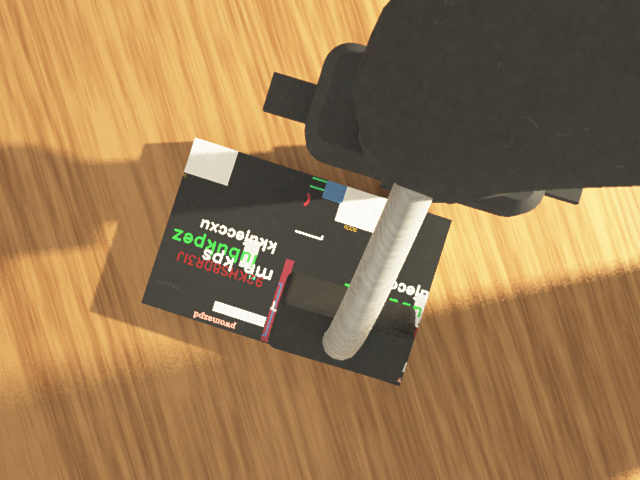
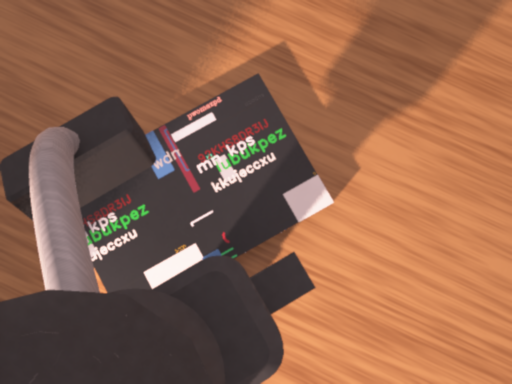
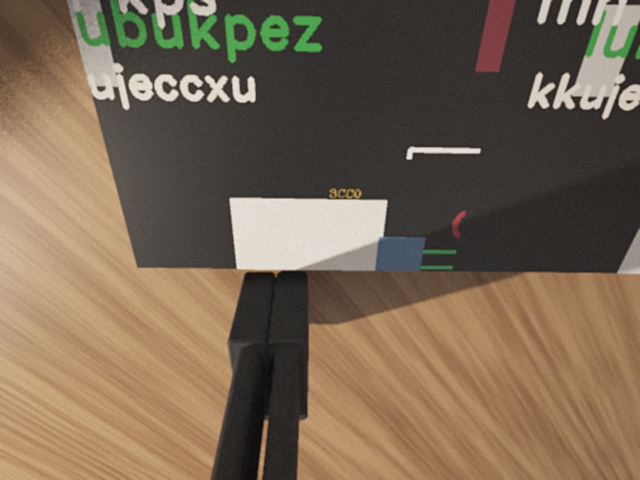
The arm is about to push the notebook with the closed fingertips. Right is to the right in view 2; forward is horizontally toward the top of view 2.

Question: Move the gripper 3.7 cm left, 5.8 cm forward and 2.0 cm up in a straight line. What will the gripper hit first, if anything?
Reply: The notebook
